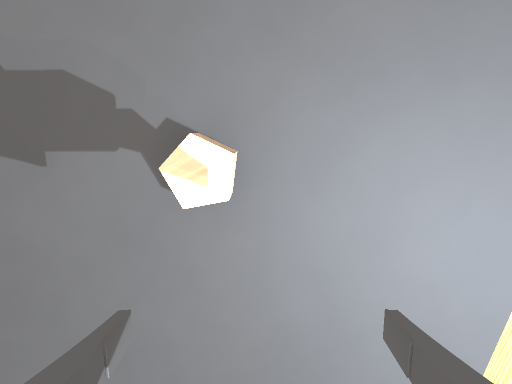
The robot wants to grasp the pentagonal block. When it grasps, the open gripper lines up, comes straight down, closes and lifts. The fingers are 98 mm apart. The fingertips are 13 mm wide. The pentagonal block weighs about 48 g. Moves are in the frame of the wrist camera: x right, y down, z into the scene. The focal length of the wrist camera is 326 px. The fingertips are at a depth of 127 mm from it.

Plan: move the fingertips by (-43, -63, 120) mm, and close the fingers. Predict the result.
It's held firmly, and lifts cleanly.

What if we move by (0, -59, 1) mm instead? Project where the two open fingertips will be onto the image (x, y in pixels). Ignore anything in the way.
(132, 173) and (382, 172)

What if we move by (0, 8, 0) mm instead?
(132, 345) and (383, 344)

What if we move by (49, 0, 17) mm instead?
(256, 308) and (479, 308)

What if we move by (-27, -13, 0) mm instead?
(63, 289) and (314, 289)

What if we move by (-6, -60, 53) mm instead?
(157, 175) and (334, 175)

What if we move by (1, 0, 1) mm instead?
(136, 322) and (385, 322)
